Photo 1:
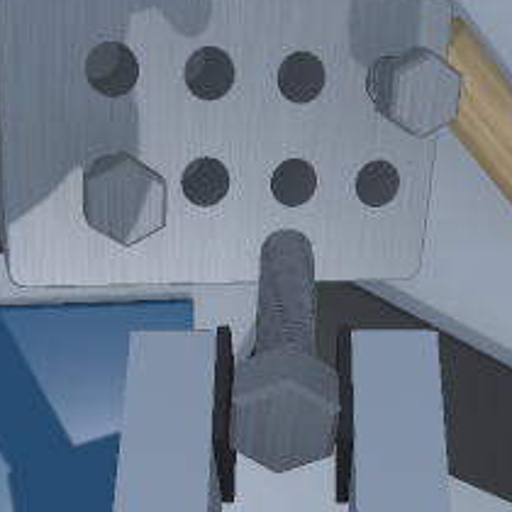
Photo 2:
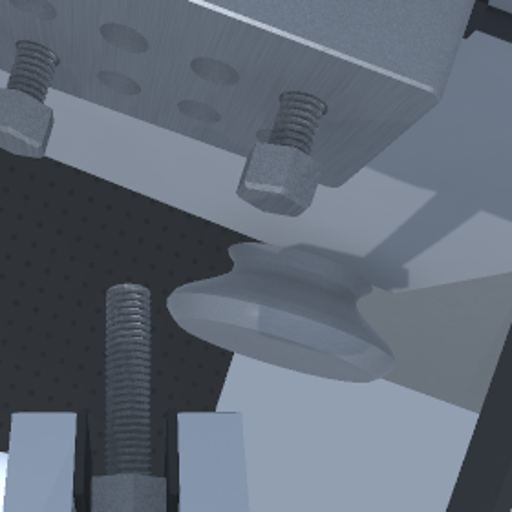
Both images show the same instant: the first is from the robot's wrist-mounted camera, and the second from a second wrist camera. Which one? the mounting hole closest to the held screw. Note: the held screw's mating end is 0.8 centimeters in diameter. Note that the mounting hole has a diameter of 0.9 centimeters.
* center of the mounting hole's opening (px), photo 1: [205, 181]
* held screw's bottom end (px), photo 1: [287, 251]
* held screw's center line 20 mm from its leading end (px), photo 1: [285, 327]
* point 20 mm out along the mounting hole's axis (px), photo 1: [232, 208]
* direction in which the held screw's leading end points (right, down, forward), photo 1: [0.00, -0.63, 0.78]
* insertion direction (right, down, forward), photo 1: [-0.30, -0.42, 0.86]
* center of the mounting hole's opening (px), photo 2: [214, 71]
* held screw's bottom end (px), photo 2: [128, 291]
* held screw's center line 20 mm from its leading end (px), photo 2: [128, 401]
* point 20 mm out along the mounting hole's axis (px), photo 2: [179, 183]
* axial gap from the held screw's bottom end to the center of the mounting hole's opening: 41.0 mm
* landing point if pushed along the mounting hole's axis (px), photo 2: [199, 62]
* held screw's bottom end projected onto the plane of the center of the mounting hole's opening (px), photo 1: [221, 188]
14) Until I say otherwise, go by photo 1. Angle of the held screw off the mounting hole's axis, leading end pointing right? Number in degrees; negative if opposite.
17
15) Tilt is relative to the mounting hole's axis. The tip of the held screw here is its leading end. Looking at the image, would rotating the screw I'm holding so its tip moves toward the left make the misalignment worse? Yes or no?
No
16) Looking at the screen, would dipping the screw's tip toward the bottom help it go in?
Yes
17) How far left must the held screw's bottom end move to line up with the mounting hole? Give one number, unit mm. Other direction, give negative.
2.9
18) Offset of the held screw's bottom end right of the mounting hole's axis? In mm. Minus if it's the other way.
2.9
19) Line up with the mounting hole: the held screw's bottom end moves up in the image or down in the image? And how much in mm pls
1.4 mm up
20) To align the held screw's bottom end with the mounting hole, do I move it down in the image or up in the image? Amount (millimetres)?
1.4 mm up
